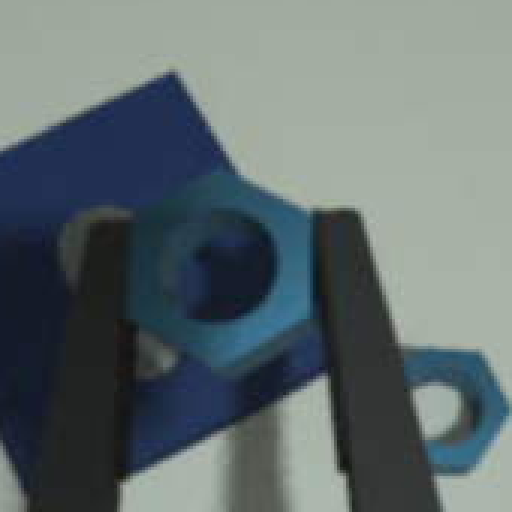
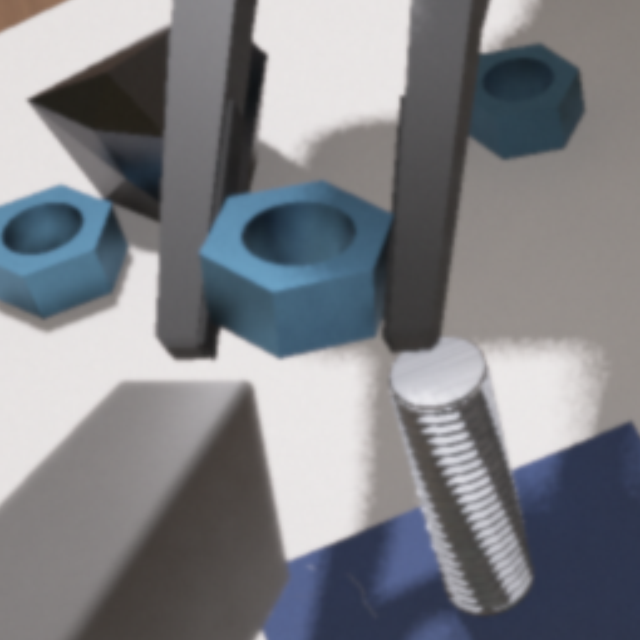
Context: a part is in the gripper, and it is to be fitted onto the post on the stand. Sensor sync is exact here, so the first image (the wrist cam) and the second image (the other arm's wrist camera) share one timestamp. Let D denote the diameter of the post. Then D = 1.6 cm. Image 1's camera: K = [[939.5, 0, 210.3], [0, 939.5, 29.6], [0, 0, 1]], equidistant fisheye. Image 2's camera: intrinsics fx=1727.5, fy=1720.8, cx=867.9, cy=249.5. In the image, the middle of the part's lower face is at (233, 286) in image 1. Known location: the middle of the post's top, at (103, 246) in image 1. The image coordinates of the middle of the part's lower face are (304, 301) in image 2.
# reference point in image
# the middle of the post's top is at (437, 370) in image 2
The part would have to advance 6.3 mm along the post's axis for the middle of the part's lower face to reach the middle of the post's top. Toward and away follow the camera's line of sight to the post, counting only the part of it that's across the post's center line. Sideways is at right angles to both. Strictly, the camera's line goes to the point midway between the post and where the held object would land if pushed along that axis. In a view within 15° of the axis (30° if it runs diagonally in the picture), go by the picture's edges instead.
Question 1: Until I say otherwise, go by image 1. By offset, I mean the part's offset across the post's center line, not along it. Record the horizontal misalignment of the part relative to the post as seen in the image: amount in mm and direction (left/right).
18.2 mm right
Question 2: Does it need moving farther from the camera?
Yes.
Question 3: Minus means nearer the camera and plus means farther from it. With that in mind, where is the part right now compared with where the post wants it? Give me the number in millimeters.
-14.7 mm
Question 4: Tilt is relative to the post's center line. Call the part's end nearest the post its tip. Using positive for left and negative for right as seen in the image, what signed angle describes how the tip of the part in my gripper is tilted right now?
-9°
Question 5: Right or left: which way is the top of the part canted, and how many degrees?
Left, 9 degrees
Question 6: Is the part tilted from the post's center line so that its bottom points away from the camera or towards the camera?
Away
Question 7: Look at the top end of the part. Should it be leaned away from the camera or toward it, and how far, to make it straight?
Away from the camera, 5 degrees
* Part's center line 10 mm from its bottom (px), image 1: (222, 271)
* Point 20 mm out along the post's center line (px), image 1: (83, 193)
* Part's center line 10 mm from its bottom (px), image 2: (300, 251)
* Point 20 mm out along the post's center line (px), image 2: (415, 280)
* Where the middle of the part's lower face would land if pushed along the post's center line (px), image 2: (313, 328)
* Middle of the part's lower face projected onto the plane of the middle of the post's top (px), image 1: (234, 300)
